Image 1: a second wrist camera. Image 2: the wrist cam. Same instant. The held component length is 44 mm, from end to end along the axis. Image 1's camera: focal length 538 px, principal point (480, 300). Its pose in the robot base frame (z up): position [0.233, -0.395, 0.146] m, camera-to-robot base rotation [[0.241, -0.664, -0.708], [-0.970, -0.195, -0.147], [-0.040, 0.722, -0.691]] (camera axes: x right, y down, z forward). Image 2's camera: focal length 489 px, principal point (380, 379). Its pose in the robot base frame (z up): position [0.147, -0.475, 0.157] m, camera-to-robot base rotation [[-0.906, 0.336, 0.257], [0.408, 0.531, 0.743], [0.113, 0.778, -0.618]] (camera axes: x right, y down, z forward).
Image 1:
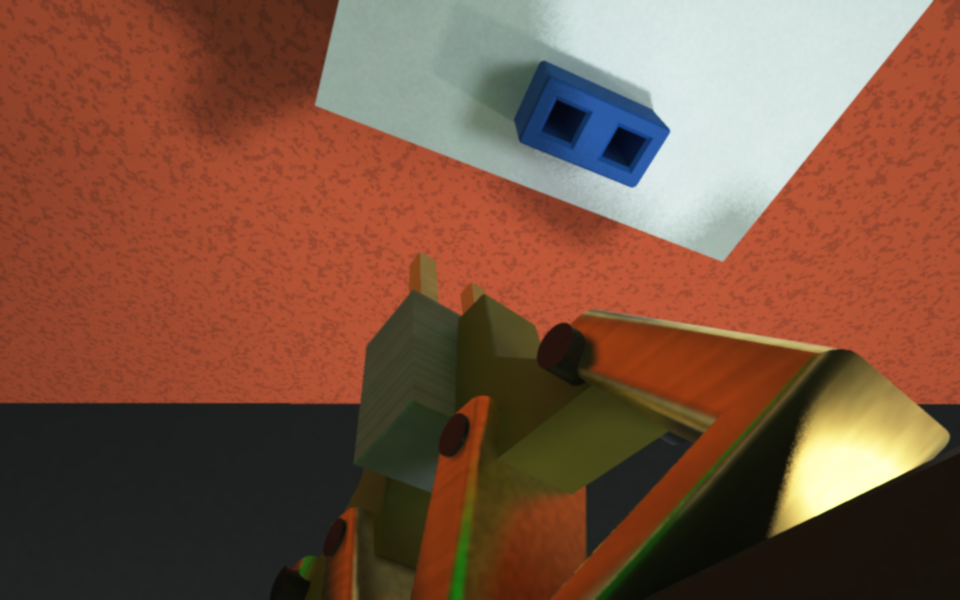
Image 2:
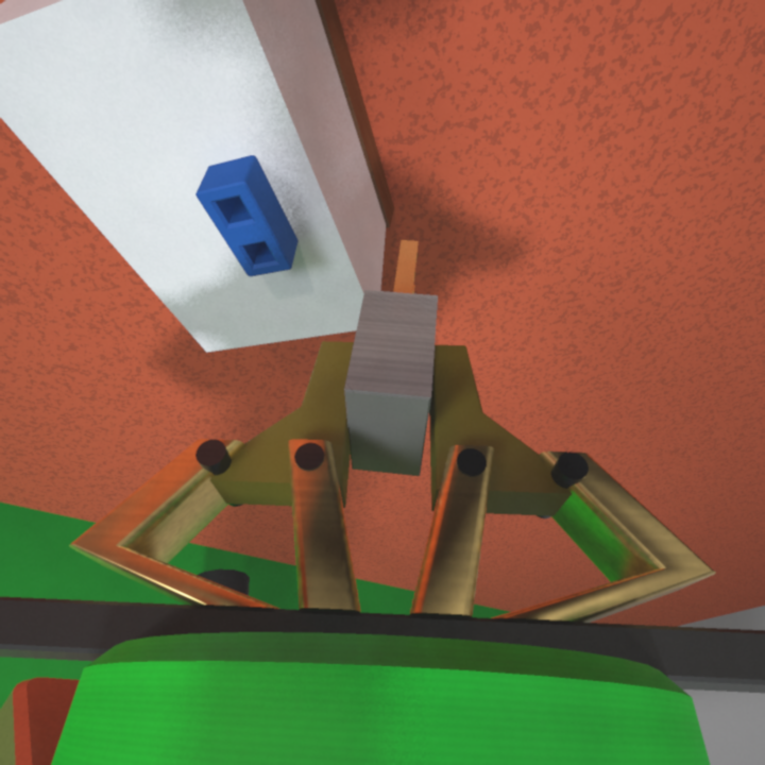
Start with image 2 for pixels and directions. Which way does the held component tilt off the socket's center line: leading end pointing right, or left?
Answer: Right
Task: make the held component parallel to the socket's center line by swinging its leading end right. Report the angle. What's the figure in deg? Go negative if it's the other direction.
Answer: -4
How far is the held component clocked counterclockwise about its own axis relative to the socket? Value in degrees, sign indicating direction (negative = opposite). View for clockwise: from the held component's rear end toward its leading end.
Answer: -15
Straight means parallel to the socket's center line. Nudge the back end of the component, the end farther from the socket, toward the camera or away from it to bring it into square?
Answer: Away from it
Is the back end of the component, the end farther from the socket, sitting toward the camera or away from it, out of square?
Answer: Toward the camera
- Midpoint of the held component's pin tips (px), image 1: (448, 278)
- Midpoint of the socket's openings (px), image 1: (594, 136)
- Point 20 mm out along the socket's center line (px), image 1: (622, 186)
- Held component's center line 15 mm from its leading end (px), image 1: (452, 325)
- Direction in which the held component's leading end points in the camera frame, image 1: [-0.10, -0.58, 0.81]
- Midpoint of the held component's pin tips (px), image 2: (407, 269)
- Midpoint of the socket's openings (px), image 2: (246, 234)
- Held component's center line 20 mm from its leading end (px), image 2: (399, 334)
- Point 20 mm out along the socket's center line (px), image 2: (225, 298)
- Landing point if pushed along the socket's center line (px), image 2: (408, 256)
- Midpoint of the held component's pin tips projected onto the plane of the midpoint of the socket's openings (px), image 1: (448, 265)
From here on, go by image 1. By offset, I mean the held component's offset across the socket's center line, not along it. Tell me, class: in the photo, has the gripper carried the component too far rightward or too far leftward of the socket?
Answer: It has carried it too far leftward.
